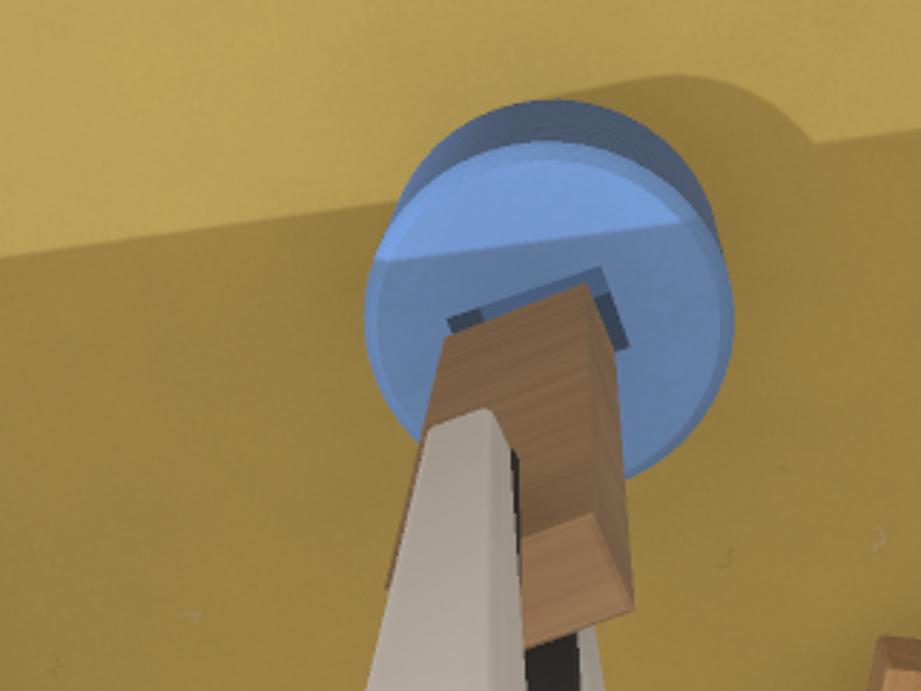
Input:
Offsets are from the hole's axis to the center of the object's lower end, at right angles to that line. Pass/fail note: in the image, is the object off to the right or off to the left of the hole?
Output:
Off to the left
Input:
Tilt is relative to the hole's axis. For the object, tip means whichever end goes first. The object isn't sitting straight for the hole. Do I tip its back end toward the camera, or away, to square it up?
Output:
Away
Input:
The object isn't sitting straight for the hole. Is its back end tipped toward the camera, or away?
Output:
Toward
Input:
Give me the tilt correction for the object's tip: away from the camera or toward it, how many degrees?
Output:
Toward the camera, 2°
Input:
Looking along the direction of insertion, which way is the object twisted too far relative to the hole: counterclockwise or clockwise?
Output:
counterclockwise
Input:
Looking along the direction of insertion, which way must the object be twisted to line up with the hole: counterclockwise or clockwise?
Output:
clockwise
